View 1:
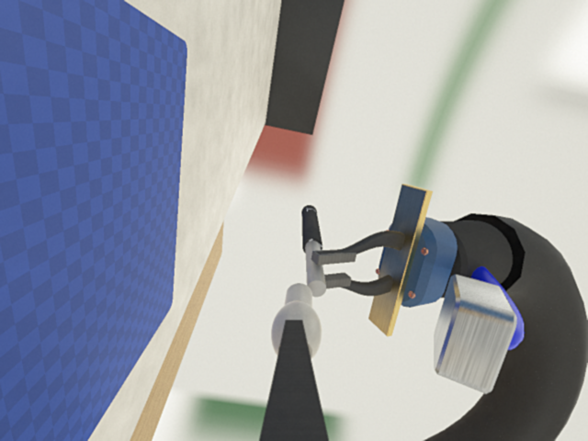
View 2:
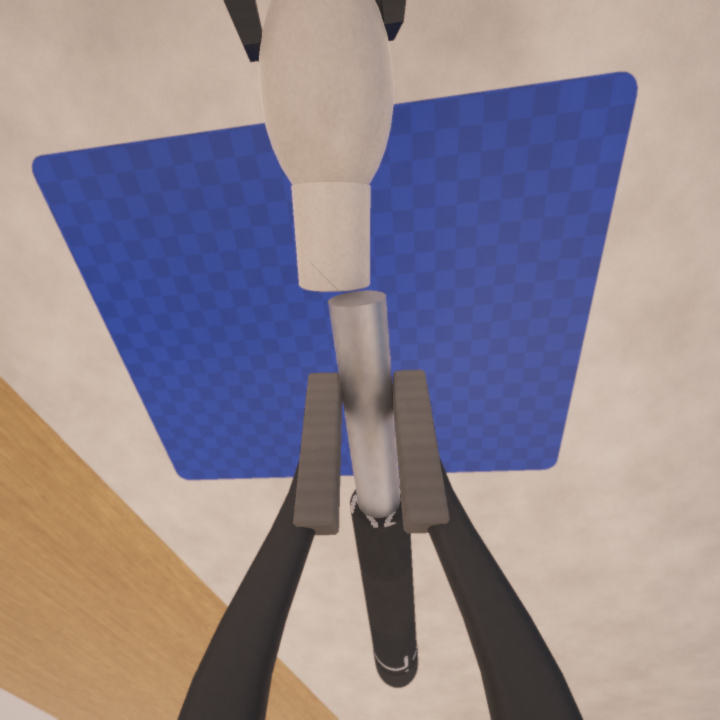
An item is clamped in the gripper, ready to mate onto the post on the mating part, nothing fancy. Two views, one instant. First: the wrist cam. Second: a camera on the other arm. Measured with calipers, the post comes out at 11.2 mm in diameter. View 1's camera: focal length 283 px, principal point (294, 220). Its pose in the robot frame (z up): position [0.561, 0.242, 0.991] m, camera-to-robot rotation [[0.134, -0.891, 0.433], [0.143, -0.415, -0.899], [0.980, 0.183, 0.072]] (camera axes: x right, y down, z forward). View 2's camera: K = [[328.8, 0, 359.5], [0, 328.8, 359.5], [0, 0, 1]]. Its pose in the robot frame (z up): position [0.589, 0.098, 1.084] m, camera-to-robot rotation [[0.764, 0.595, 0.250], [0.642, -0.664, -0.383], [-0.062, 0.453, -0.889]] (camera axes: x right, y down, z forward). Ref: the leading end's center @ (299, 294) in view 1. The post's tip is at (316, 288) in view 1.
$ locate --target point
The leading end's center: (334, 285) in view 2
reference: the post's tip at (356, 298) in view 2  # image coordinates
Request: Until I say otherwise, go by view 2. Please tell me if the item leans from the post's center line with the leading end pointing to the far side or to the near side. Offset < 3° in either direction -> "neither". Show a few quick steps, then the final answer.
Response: If it were straight, the item would be seen about 78° from end-on
It's seen about 80° from end-on
Its rear end leans 80 - 78 = 2° to the far side, so its leading end points to the near side
Final answer: neither
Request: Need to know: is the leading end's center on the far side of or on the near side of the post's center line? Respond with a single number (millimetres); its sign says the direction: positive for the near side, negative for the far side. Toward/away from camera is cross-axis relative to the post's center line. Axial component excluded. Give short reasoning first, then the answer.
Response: View 2: leading end at (334, 285), post at (356, 298)
View 1: leading end at (299, 294), post at (316, 288)
Let g be the gap along the axis, d the offset away from view 2's camera, and s the offset to the right in view 2
s ≈ -4.1 mm
In view 2 it looks 3.3 mm out along the axis: 0.97 g + 0.25 d + 0.01 s = 3.3
In view 1 it looks -10.2 mm across the axis (right is positive): -0.99 d + 0.17 s = -10.2
Solving: g = 1.0 mm, d = 9.6 mm
Final answer: -9.6
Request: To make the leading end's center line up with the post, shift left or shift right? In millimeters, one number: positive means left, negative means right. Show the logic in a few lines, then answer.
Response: Leading end at (334, 285), post at (356, 298)
Gap along the axis ≈ 0.9 mm
Pushed straight on, it lands at (335, 289)
Its miss has a component of 20.1 px left
Scale that way ≈ 4.87 px/mm
Offset = 20.1 / 4.87 = 4.1 mm
Final answer: -4.1
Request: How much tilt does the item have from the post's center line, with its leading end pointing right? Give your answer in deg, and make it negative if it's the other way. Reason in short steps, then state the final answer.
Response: Leading end at (334, 285)
30 mm back along its center line: (328, 118)
If it were straight, that would be at (312, 117)
The difference has a component of 16.3 px right
At about 5.55 px/mm, that's 16.3 / 5.55 = 2.9 mm
Its rear end leans asin(2.9 / 30) = 6° that way, so its leading end points left
Final answer: -6
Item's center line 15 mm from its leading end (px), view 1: (298, 309)
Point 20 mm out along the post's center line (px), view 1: (318, 311)
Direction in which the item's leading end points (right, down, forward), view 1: [0.05, -0.25, 0.97]
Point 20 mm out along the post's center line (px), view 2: (344, 180)
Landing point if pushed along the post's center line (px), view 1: (299, 293)
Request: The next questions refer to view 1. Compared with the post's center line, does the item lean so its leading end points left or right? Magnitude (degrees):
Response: 2° right
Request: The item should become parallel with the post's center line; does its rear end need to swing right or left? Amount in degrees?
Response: 2° right
